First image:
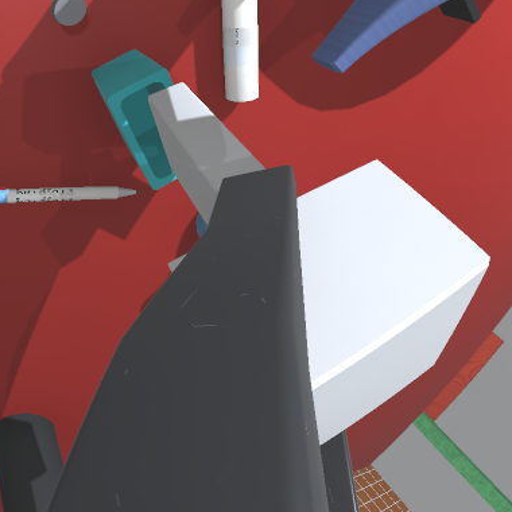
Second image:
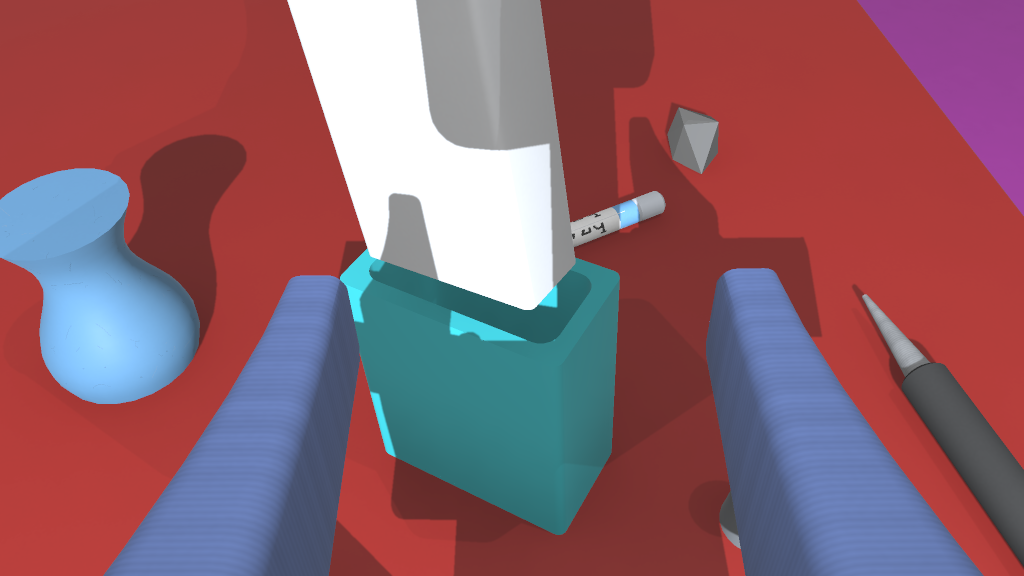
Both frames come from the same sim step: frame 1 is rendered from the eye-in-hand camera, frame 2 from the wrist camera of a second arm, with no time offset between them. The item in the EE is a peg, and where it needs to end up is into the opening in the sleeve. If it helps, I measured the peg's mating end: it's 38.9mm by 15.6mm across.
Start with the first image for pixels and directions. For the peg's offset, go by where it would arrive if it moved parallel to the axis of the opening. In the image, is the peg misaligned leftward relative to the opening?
No
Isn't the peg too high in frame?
Yes
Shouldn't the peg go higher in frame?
No
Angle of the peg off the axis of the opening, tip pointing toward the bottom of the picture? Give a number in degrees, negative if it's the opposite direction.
-8
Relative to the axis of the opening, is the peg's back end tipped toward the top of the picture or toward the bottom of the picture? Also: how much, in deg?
Down, 8°
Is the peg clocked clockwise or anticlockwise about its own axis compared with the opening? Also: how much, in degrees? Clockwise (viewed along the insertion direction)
Clockwise, 4°
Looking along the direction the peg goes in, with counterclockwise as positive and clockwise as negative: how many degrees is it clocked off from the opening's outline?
-4°
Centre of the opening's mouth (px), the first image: (158, 132)
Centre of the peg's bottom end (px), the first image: (177, 128)
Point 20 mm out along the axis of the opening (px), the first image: (172, 148)
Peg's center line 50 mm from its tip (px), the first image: (228, 196)
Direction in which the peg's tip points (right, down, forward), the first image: [-0.54, -0.63, 0.56]
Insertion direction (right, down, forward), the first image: [-0.54, -0.54, 0.65]
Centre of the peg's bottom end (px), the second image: (468, 257)
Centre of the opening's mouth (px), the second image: (478, 277)
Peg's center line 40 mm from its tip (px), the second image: (422, 60)
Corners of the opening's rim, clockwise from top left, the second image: (417, 216), (598, 279), (549, 349), (361, 274)
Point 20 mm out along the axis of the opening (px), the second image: (469, 200)
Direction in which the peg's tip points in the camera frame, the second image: [0.15, 0.76, 0.63]
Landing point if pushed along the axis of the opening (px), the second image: (474, 301)
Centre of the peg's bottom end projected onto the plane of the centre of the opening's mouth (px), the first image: (168, 120)
